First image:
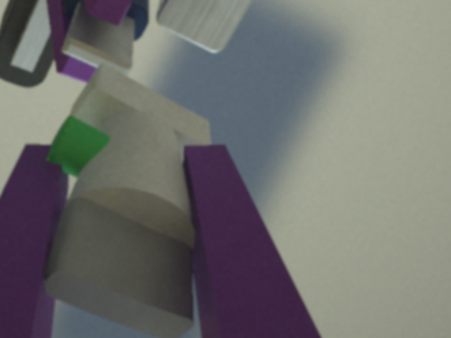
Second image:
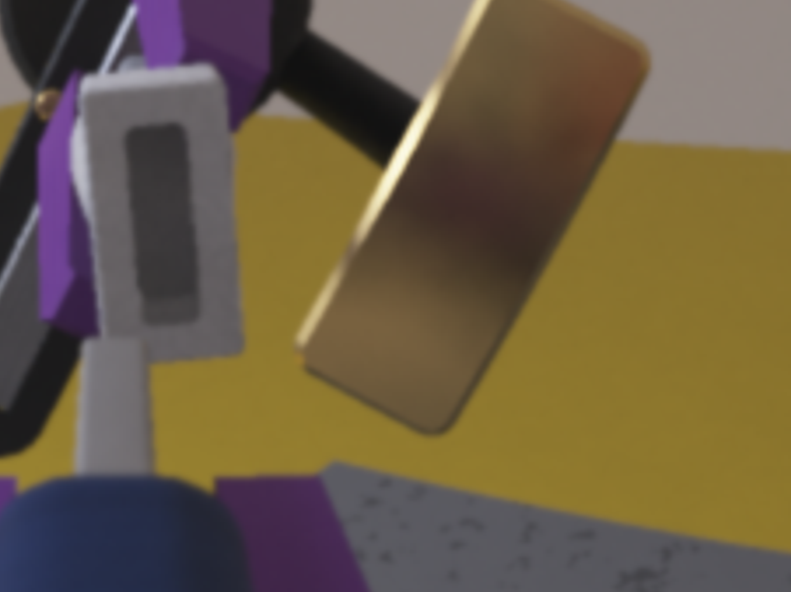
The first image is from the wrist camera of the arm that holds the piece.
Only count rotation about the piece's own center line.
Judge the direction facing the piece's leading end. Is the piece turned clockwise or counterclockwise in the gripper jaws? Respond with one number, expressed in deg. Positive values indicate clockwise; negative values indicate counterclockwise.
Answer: -30

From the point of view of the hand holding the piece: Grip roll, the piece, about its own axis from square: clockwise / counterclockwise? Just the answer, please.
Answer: clockwise

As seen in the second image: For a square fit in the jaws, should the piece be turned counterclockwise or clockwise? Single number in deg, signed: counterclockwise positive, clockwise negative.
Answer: -30

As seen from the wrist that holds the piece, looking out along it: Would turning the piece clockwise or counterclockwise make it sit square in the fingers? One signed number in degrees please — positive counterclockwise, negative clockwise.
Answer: +30

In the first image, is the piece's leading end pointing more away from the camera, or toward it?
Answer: away
